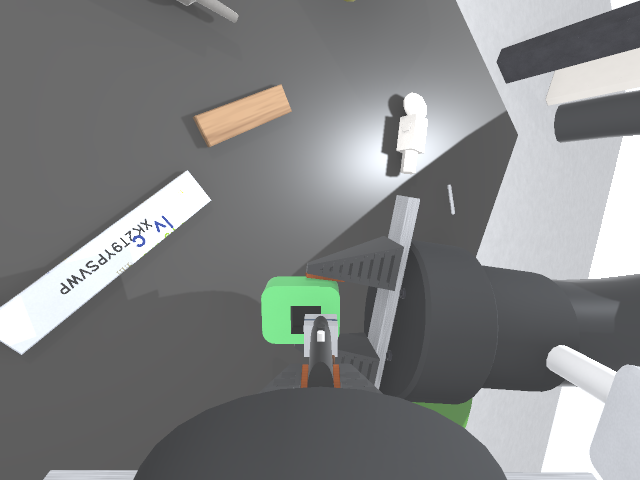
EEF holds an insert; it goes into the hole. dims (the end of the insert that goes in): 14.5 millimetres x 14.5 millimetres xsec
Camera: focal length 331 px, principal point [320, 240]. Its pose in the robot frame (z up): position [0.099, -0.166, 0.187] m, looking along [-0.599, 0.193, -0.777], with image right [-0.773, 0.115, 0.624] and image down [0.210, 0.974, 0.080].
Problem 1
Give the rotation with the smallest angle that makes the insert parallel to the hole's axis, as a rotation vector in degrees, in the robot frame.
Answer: [0, 0, 0]
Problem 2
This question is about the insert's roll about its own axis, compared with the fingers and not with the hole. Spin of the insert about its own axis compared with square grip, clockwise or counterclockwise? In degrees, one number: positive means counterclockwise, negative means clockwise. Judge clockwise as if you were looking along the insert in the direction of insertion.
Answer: 0
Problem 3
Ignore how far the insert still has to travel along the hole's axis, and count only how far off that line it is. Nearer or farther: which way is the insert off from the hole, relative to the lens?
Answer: Nearer
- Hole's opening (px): [305, 320]
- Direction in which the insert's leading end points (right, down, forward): [0.00, -0.19, 0.98]
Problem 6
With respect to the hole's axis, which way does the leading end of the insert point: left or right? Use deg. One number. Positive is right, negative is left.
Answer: 0
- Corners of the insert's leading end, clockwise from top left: [305, 314], [335, 314], [335, 341], [306, 341]
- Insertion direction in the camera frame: [0.00, -0.19, 0.98]
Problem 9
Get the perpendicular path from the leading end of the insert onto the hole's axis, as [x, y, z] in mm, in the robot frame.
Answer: [5.7, -0.5, -4.6]
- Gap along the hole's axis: 9.3 mm
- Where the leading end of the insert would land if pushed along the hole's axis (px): [320, 319]
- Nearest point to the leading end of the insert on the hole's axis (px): [304, 328]
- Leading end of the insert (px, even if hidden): [320, 327]
